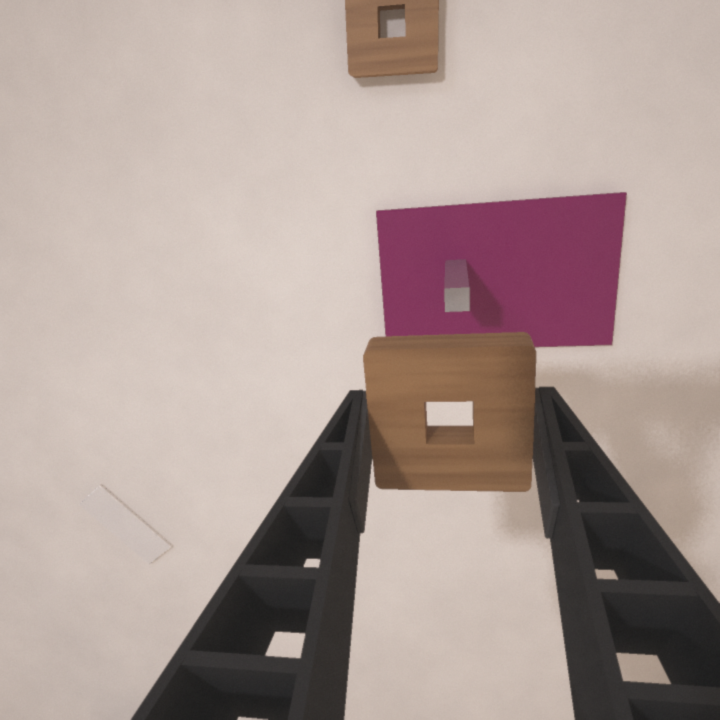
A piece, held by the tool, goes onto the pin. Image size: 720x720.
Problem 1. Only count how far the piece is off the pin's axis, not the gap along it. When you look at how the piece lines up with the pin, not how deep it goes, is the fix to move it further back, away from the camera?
No
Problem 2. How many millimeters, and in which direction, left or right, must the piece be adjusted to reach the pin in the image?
3 mm, right
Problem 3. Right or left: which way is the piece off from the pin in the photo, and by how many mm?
Left, 3 mm
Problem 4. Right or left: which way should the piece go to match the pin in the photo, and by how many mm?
Right, 3 mm
